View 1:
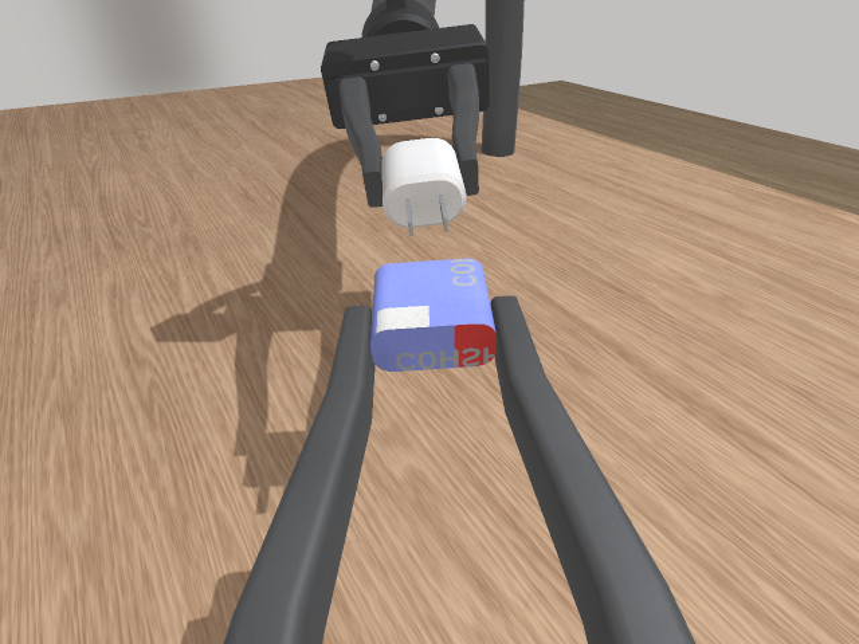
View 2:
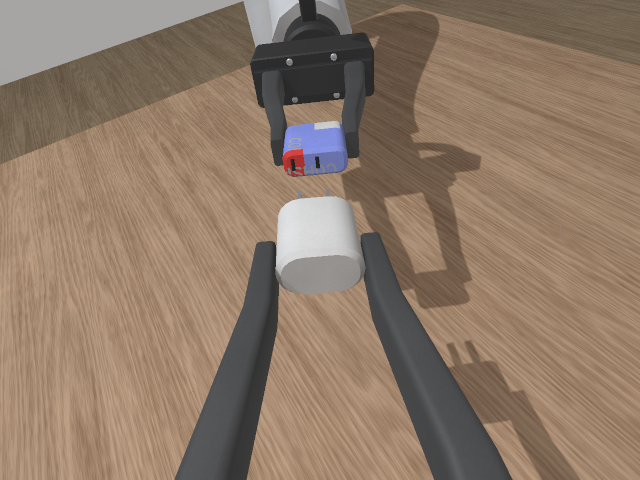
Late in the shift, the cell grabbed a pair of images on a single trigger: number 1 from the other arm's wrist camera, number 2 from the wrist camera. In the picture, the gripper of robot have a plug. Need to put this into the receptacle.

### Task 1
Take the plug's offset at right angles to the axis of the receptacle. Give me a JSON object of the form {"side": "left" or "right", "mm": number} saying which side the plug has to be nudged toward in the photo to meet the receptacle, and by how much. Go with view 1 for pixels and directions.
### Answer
{"side": "right", "mm": 4}
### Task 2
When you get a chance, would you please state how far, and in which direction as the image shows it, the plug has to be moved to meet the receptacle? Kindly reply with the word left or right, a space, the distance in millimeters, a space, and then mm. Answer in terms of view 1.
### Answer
right 4 mm
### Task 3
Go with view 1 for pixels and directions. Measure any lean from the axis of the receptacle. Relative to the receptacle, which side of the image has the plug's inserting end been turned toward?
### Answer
Right
